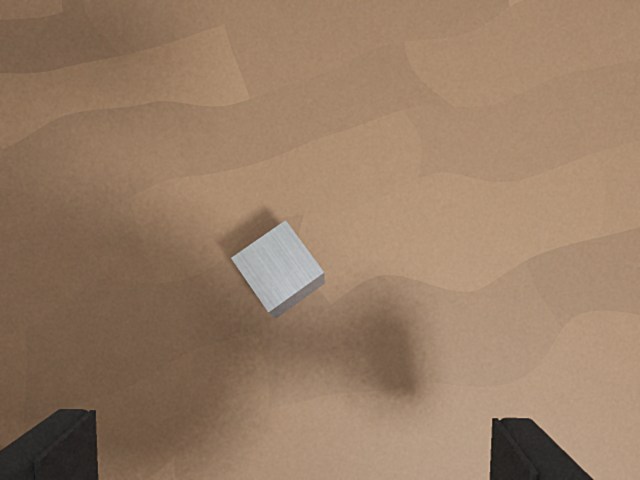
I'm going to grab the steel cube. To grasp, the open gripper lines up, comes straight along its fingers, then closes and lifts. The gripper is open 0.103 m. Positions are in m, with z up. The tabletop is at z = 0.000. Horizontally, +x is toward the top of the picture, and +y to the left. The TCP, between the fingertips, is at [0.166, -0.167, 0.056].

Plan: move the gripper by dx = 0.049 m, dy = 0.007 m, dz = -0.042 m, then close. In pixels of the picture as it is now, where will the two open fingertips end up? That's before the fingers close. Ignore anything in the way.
[148, 291] and [423, 295]

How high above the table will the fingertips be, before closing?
0.014 m

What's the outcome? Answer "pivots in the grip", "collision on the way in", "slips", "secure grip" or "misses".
secure grip

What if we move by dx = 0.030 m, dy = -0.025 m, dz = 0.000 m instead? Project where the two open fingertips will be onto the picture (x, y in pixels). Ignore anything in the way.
[197, 336] and [569, 341]

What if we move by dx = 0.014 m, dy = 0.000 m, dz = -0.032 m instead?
[147, 391] and [455, 397]

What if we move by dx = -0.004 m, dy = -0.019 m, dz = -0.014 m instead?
[182, 460] and [540, 468]

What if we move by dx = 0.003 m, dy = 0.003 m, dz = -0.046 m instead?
[151, 419] and [437, 425]

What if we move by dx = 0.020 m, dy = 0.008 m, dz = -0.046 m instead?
[143, 370] and [422, 375]
